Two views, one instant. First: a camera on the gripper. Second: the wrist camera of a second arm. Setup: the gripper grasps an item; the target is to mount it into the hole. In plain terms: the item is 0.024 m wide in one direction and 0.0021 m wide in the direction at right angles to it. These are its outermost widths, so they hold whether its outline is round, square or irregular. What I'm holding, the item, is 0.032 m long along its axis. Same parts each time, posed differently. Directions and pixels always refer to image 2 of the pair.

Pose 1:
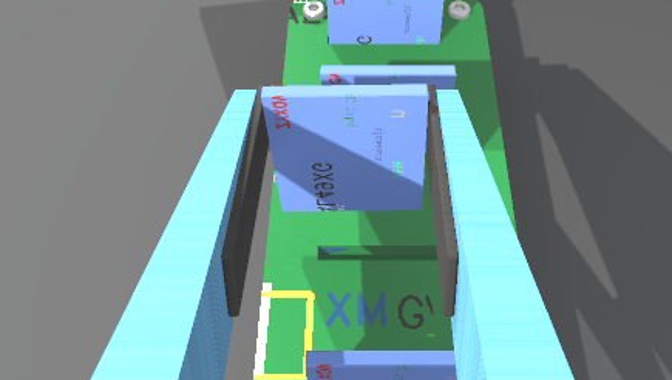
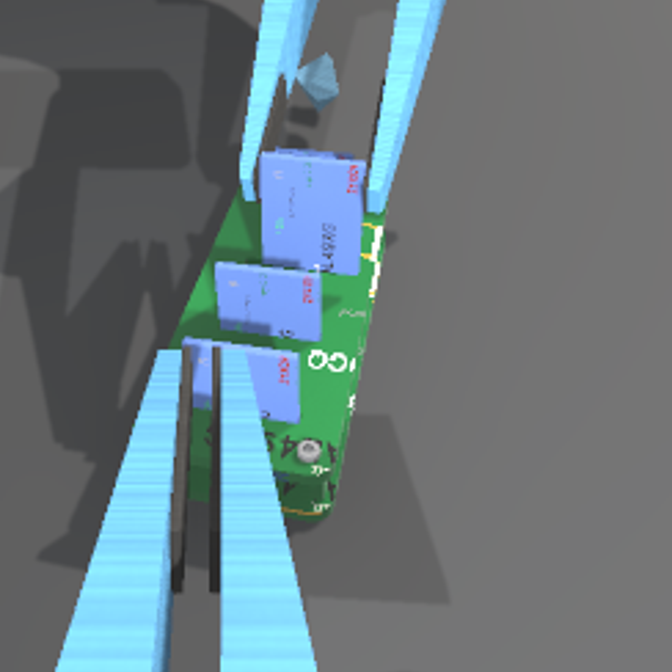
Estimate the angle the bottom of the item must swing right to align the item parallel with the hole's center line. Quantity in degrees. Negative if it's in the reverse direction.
1
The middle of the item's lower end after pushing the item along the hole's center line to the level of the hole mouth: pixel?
(310, 283)
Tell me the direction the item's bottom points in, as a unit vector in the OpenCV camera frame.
[0.05, 0.77, 0.63]
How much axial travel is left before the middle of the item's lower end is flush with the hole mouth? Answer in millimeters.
5.1 mm

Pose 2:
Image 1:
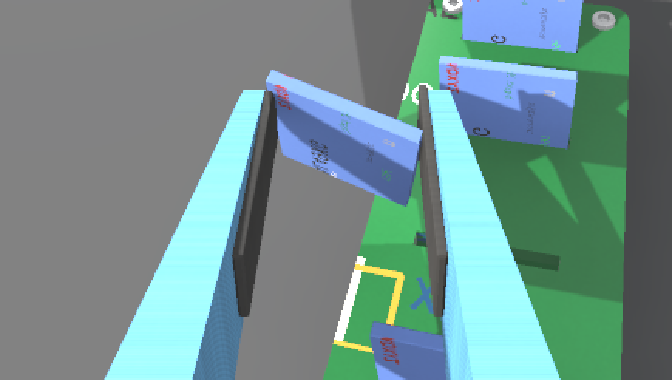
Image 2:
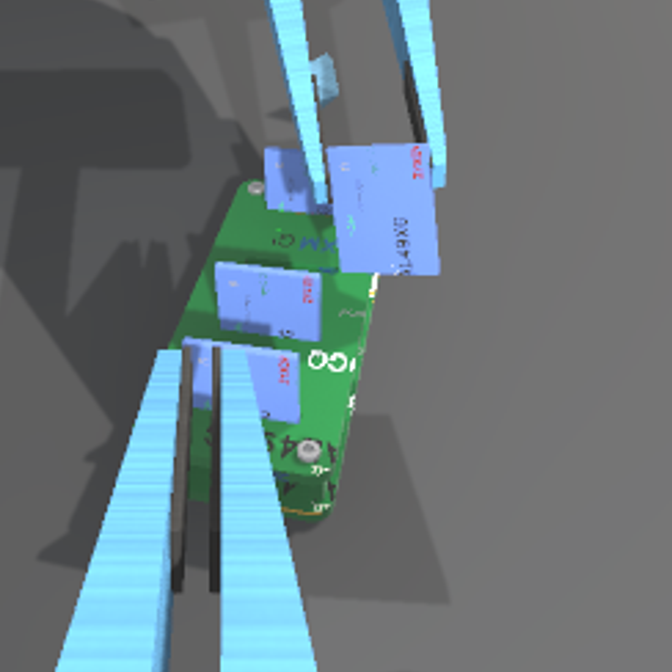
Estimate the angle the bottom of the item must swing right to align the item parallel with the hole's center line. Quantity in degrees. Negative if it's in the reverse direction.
-8
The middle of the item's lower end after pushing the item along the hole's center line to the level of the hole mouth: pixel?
(388, 292)
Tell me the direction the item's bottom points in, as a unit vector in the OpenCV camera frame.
[0.17, 0.91, 0.38]
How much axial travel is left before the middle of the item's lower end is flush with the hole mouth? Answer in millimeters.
6.4 mm

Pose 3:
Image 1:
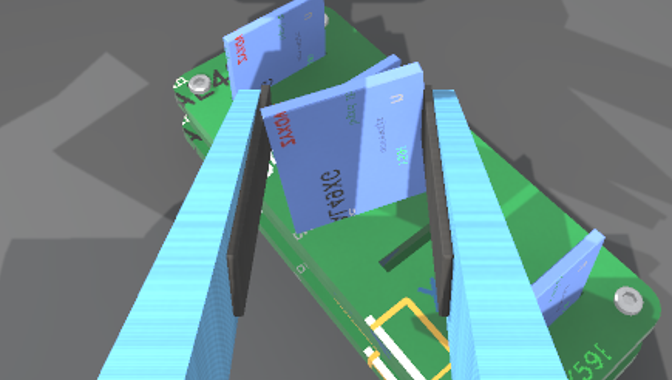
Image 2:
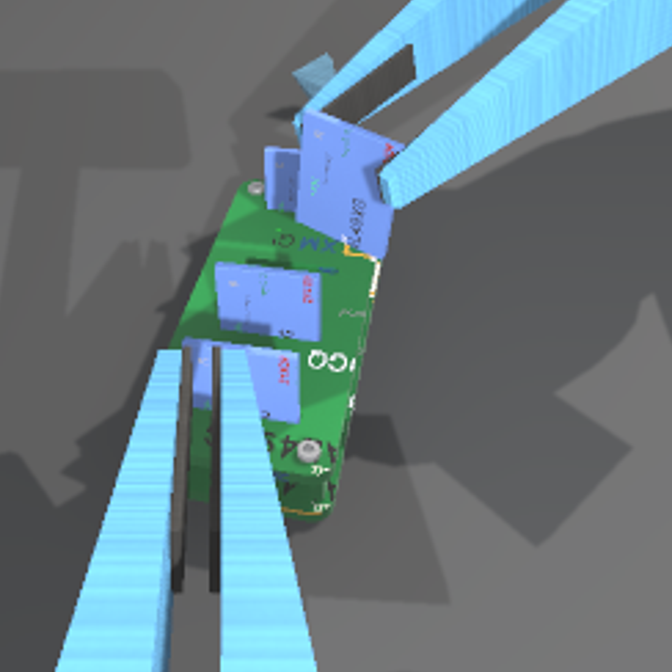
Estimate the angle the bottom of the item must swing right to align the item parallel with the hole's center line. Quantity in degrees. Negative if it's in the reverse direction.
4
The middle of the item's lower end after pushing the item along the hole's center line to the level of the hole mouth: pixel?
(338, 283)
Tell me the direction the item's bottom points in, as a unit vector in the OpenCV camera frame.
[0.00, 0.72, 0.69]
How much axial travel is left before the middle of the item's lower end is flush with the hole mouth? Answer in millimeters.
14.6 mm
